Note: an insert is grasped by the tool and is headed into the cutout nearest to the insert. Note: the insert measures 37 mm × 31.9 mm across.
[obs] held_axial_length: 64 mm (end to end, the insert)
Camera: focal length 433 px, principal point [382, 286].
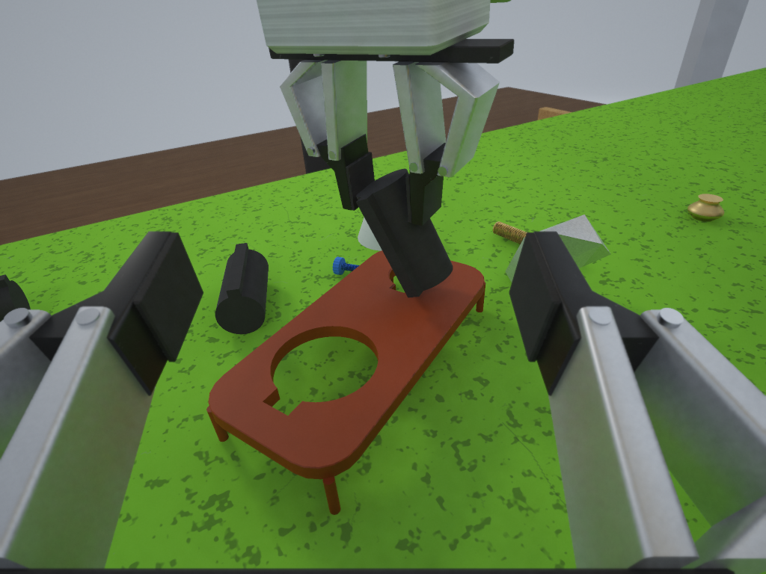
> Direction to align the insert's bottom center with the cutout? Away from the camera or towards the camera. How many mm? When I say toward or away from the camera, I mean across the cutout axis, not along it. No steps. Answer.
away, 23 mm
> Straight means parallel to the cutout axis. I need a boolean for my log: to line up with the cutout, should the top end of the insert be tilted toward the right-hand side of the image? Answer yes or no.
yes
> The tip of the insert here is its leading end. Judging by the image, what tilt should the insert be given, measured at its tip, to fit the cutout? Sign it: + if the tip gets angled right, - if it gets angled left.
-24.5°
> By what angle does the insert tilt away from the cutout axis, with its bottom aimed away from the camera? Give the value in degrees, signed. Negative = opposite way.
-6.3
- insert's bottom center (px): [428, 276]
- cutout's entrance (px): [414, 273]
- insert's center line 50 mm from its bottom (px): [392, 205]
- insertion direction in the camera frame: [0.05, 0.83, 0.56]
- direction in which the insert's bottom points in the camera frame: [0.45, 0.80, 0.39]
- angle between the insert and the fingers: 24.6 degrees
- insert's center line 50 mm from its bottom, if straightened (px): [429, 200]
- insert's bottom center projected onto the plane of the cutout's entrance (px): [428, 292]
